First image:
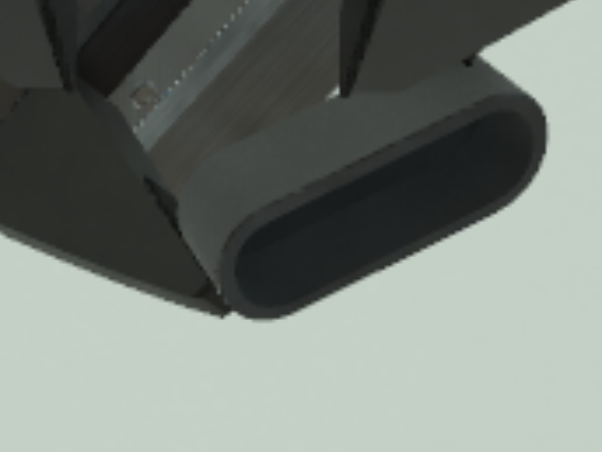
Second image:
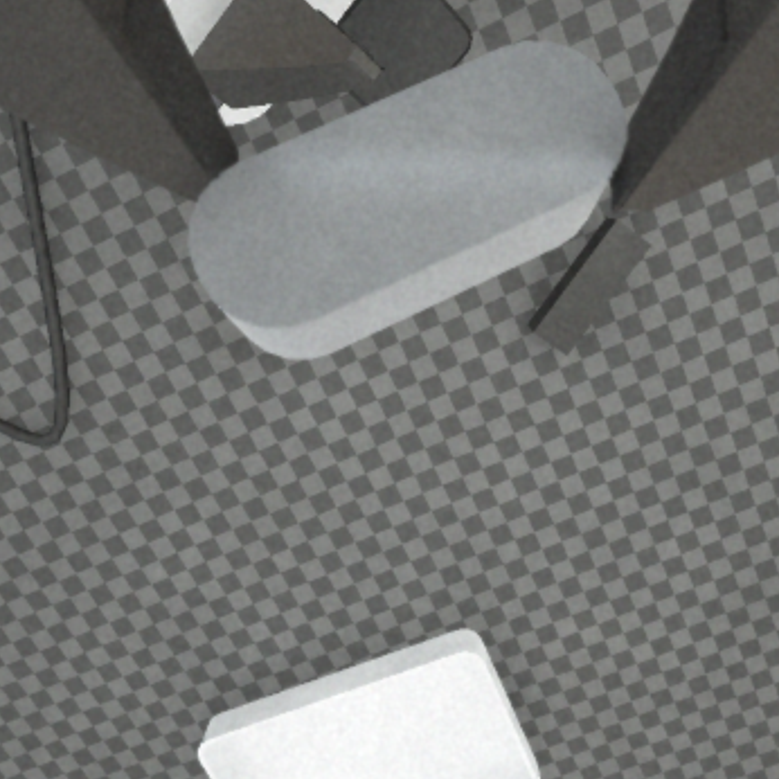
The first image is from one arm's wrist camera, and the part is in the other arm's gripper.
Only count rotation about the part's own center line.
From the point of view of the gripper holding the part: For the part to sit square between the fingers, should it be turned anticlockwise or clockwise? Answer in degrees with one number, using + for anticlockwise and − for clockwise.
-27
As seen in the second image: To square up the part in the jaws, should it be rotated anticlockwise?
No
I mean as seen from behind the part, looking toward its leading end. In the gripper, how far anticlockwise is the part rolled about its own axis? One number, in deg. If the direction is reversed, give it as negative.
27
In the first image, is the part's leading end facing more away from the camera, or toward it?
Toward
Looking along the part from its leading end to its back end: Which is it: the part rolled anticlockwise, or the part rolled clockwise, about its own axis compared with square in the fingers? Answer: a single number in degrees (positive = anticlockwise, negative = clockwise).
-27
